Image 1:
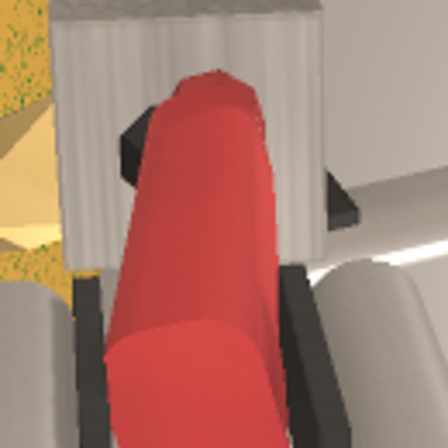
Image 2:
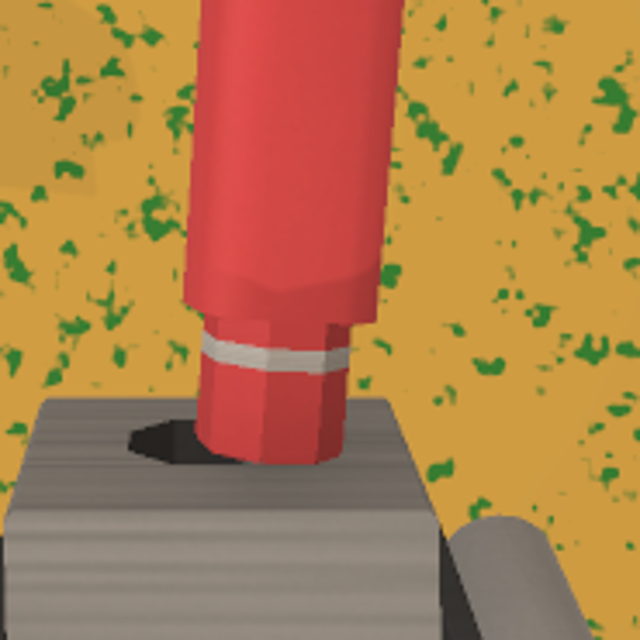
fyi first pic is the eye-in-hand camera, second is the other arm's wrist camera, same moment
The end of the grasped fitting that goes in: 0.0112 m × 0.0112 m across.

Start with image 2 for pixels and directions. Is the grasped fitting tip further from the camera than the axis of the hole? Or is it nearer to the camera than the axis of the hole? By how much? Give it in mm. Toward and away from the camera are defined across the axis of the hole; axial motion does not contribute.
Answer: nearer, 5 mm

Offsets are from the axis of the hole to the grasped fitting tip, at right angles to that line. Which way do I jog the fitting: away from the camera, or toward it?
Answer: away

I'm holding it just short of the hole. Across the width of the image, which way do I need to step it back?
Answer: To the left.

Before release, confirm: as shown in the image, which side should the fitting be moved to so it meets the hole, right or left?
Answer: Left

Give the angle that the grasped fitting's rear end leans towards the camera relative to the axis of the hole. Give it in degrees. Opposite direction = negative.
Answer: -5

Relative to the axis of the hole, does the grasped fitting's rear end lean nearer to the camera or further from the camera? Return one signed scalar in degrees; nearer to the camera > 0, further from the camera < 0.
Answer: -5

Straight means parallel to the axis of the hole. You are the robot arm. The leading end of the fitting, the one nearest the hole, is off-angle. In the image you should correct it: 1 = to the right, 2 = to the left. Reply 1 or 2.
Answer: 1

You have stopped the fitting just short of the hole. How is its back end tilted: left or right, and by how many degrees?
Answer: Right, 5°

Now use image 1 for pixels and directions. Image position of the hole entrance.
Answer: [174, 154]

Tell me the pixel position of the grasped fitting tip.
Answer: [213, 116]

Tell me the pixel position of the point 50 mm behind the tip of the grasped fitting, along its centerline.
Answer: [200, 326]

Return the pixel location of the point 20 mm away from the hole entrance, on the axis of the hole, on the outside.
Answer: [182, 243]

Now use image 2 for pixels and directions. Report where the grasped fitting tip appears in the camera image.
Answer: [267, 448]

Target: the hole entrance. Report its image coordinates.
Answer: [204, 441]

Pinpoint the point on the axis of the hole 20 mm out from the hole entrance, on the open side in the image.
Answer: [200, 209]

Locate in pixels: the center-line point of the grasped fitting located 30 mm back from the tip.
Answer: [294, 85]

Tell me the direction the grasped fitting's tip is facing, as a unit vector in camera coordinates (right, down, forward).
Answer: [-0.07, 1.00, 0.00]

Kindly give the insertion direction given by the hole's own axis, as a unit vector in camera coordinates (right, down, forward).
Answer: [0.02, 1.00, 0.08]

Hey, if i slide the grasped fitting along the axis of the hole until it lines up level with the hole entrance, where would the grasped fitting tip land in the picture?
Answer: [268, 458]

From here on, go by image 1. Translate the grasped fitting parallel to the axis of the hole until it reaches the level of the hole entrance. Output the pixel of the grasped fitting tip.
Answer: [213, 113]
